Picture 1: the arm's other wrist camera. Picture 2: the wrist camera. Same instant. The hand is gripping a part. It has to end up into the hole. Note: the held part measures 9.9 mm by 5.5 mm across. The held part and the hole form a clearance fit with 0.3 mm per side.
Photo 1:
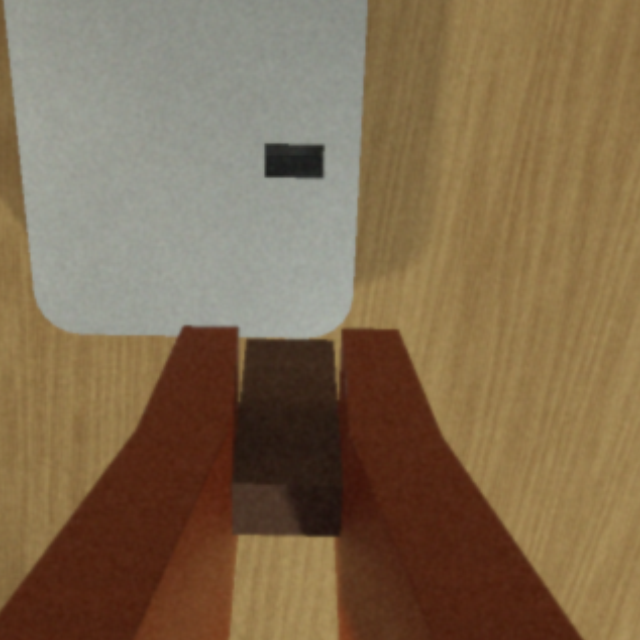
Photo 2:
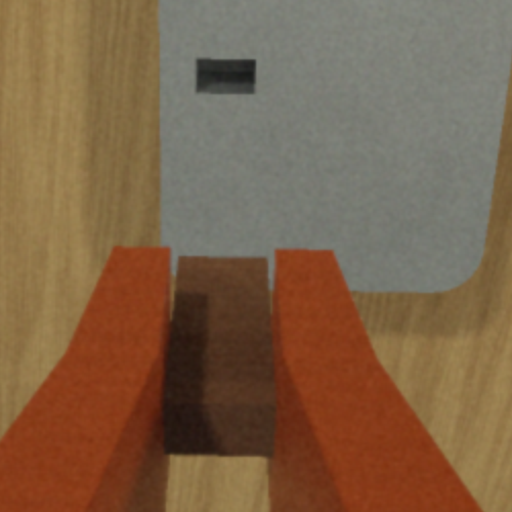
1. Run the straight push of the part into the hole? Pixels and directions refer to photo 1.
Yes. It's lined up and straight, so push it straight in.
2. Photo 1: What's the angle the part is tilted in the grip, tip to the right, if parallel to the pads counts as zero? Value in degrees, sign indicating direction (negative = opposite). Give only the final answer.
0
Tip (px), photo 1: (289, 361)
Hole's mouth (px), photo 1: (294, 161)
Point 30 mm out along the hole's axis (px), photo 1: (293, 217)
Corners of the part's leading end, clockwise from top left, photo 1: (245, 338), (334, 339), (332, 383), (246, 382)
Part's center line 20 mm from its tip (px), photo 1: (287, 450)
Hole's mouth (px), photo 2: (225, 76)
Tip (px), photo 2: (222, 279)
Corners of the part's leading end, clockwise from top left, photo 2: (178, 256), (267, 257), (265, 302), (178, 300)
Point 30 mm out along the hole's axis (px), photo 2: (224, 133)
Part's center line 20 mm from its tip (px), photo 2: (220, 369)
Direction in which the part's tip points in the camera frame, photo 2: [0.04, -0.51, 0.86]
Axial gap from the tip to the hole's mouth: 80 mm
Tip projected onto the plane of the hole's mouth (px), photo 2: (226, 76)
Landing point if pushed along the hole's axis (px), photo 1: (293, 160)
